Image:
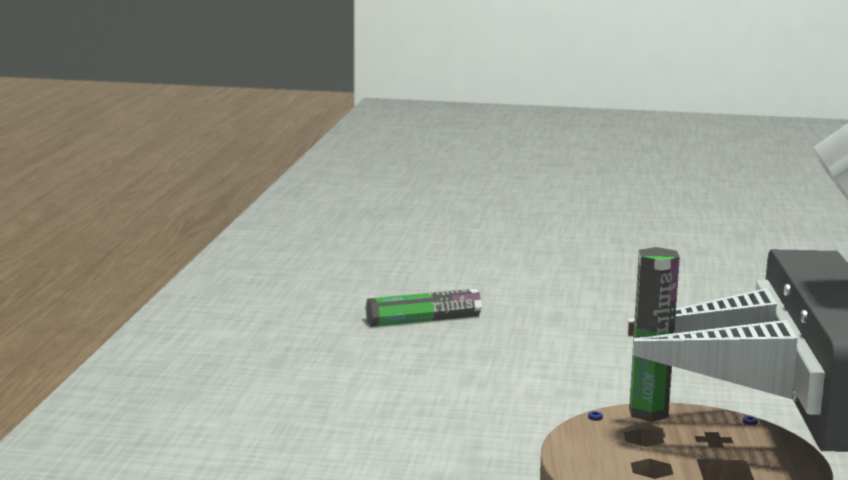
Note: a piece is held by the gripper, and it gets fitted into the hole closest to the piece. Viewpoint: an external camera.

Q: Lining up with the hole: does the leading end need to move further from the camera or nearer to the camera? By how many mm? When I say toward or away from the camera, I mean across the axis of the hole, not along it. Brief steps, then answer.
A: Leading end at [648, 413], hole at [643, 437]
Gap along the axis ≈ 8.7 mm
Pushed straight in, it lands at [647, 431]
Its miss has a component of 6.4 px further from the camera
Scale that way ≈ 0.94 px/mm
Offset = 6.4 / 0.94 = 6.8 mm
Final answer: nearer, 6.8 mm
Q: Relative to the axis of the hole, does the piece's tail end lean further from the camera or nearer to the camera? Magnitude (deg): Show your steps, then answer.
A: If it were straight, the piece would be seen about 67° from end-on
It's seen about 67° from end-on
Its tail end leans 67 - 67 = 0°
Final answer: 0°
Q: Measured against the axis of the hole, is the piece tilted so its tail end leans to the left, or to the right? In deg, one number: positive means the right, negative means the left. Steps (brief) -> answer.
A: Leading end at [648, 413]
50 mm back along its center line: [655, 306]
If it were straight, that would be at [655, 306]
The difference has a component of 0.0 px to the right
At about 2.35 px/mm, that's 0.0 / 2.35 = 0.0 mm
Its tail end leans asin(0.0 / 50) = 0° that way
Final answer: 0
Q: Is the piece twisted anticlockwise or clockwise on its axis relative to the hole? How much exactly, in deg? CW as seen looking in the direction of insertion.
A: 0°
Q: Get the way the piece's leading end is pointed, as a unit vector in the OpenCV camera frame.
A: [-0.01, 0.96, 0.29]
